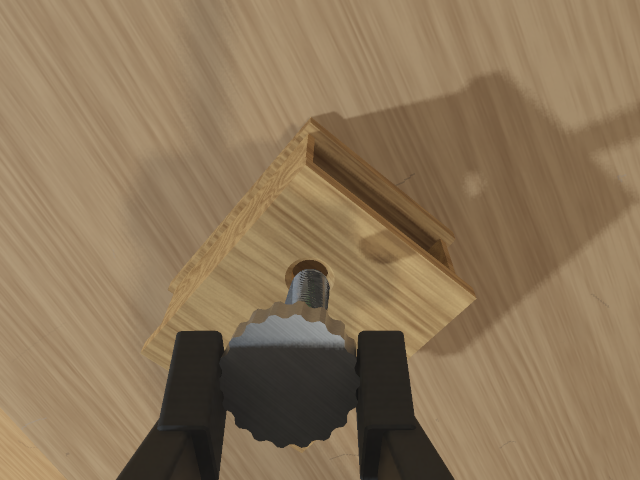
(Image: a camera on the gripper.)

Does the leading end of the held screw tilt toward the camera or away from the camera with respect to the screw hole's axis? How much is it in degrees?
away, 16°

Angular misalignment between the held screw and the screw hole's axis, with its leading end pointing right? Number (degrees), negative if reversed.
3

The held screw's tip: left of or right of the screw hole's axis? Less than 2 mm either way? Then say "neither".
neither

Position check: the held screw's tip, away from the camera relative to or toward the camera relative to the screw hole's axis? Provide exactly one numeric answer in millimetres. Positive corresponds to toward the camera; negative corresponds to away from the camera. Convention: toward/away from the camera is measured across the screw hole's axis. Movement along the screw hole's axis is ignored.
6.2

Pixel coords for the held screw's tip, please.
(310, 287)

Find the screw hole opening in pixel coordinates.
(309, 279)

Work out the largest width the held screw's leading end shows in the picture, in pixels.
38 px

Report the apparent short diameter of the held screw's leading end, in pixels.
36 px

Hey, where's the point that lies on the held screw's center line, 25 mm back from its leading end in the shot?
(304, 313)

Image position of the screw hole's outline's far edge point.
(308, 294)

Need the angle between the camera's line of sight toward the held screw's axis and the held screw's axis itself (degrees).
16°

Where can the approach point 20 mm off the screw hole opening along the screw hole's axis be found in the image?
(307, 313)

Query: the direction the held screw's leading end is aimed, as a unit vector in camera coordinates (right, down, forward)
[0.05, -0.21, 0.98]

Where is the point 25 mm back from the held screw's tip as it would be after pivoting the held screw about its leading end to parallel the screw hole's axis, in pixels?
(307, 336)

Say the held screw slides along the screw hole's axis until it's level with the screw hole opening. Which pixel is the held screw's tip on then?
(312, 262)

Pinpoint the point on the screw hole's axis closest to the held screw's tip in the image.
(308, 304)
